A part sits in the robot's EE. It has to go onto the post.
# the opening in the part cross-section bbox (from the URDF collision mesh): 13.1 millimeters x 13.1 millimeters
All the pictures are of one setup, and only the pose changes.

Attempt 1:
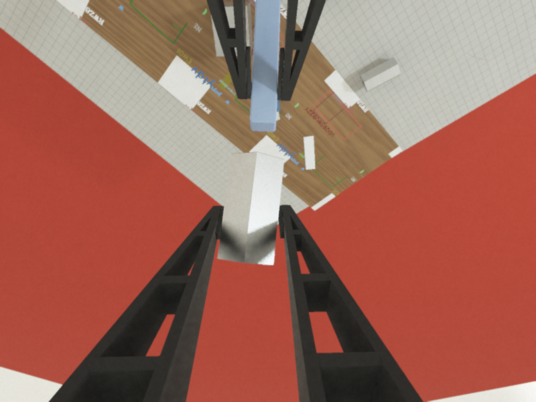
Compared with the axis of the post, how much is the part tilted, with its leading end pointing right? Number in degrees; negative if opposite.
+4
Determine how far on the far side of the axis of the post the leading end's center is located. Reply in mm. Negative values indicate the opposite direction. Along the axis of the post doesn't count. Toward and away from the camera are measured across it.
+4.9
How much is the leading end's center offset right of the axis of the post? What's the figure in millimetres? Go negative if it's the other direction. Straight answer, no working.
-1.8
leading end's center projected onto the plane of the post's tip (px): (259,130)

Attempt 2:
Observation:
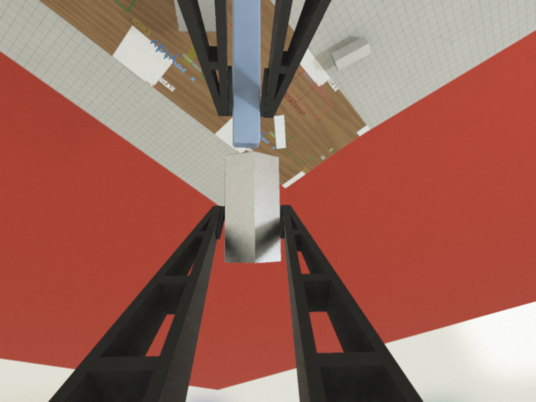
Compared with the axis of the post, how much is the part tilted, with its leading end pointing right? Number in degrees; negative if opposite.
0
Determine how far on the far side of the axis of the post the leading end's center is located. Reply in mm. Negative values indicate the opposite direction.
+7.8
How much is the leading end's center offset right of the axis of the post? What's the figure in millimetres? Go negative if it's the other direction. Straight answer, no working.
+2.5
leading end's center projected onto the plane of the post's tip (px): (250,149)

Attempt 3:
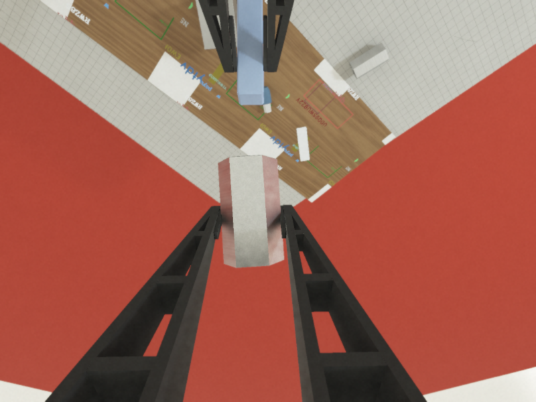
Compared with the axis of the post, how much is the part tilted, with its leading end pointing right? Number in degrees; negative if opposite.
-3
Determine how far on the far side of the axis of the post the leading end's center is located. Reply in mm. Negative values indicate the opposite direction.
+4.7
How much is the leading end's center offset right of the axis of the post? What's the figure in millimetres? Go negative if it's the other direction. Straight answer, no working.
-1.9
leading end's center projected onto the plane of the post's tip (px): (247,104)

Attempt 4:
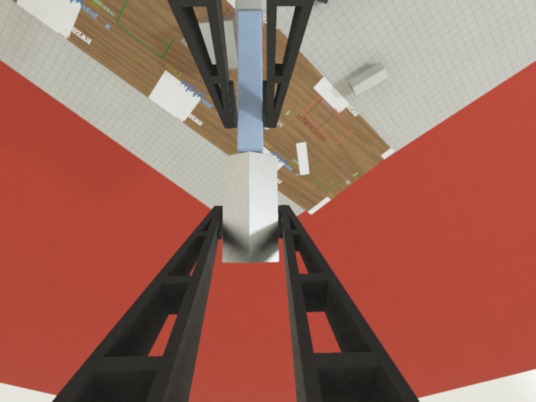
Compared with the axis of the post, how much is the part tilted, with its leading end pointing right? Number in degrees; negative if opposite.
0
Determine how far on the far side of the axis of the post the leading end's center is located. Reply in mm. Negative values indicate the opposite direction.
0.0
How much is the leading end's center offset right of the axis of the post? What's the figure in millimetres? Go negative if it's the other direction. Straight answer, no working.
0.0
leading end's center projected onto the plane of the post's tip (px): (250,154)

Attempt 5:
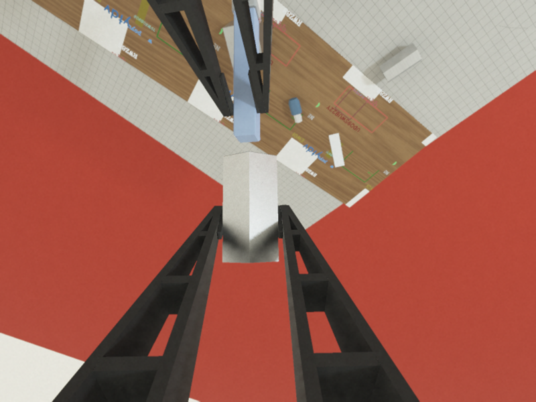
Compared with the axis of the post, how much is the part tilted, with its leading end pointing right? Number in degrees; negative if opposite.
0
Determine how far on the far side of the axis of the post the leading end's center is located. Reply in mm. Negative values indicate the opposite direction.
-13.4
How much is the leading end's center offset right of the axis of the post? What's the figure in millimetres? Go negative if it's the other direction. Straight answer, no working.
+1.9
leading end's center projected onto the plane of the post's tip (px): (250,129)

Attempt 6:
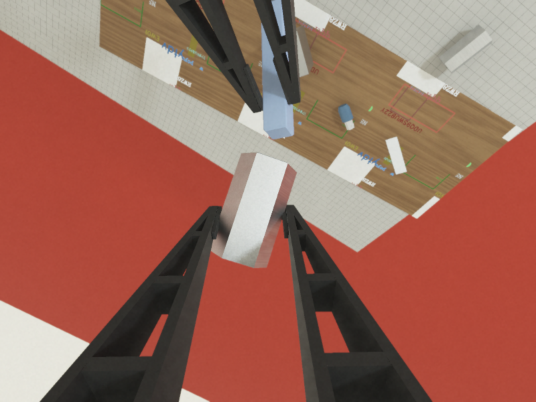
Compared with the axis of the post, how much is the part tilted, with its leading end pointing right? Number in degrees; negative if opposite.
+19
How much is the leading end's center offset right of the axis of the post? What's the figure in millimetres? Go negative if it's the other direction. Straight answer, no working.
-5.2
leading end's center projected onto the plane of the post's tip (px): (268,133)

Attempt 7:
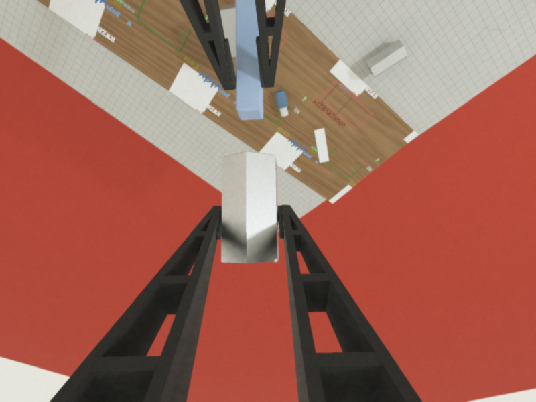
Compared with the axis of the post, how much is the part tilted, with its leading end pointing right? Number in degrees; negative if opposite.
0
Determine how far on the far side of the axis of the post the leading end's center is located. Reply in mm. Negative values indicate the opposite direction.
+0.1
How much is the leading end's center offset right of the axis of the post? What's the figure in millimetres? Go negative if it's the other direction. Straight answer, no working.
+0.1
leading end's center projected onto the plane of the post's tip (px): (250,115)

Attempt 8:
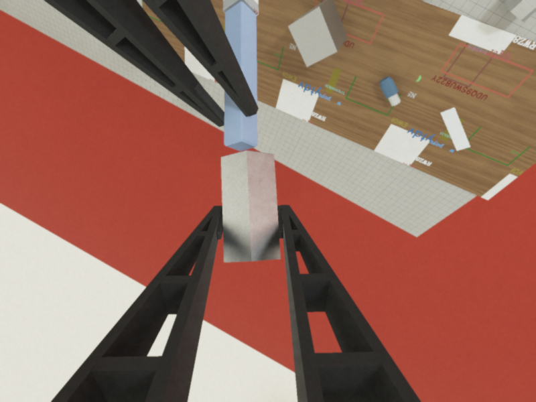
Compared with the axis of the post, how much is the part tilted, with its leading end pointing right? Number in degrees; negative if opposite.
-2
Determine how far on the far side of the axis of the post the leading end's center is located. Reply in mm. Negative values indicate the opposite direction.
-0.5
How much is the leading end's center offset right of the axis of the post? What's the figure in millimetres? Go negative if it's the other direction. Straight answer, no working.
+3.8
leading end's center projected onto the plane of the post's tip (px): (248,146)
